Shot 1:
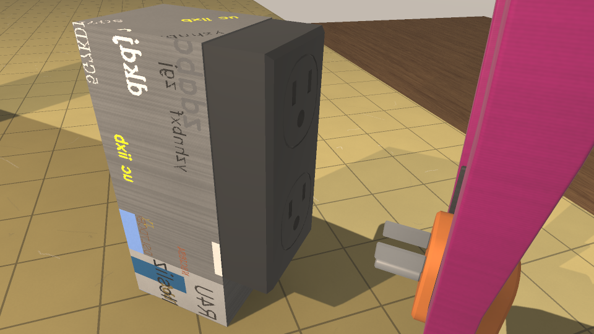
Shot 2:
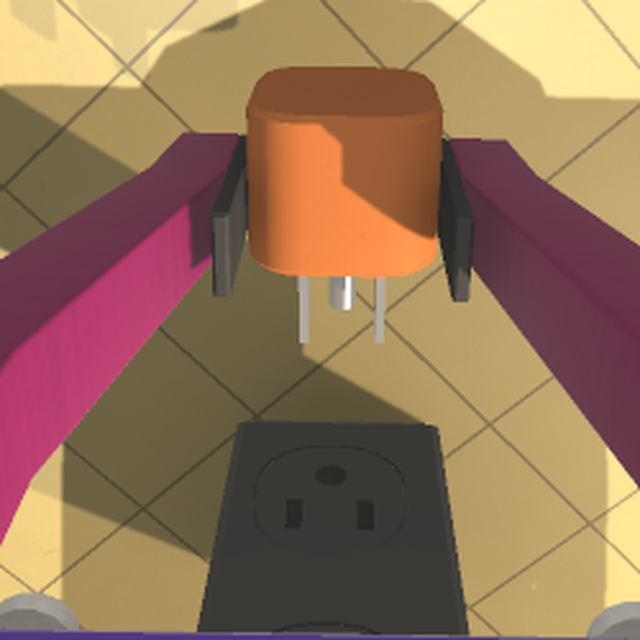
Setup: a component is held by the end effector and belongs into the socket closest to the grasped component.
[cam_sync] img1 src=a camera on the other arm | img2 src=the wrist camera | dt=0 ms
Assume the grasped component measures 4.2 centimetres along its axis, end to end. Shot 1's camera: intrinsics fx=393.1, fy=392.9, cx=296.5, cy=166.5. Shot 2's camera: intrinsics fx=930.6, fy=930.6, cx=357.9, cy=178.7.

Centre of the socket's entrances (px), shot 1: [296, 211]
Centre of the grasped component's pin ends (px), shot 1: [378, 249]
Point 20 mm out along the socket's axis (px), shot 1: [346, 225]
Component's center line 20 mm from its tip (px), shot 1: [434, 266]
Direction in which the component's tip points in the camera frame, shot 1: [-0.92, -0.23, 0.32]
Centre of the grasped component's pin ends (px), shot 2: [341, 321]
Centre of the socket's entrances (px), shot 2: [330, 495]
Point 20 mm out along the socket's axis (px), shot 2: [332, 401]
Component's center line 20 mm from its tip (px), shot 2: [343, 215]
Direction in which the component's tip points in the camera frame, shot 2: [-0.02, 0.94, 0.33]
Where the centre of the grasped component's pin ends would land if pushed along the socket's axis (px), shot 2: [338, 478]
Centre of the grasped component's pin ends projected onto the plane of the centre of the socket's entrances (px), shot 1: [295, 223]

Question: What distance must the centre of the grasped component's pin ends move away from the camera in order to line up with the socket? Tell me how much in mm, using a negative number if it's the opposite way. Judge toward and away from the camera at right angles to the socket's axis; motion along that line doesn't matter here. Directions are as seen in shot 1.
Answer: -2

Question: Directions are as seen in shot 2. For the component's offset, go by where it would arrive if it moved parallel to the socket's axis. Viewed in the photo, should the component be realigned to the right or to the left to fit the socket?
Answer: Left
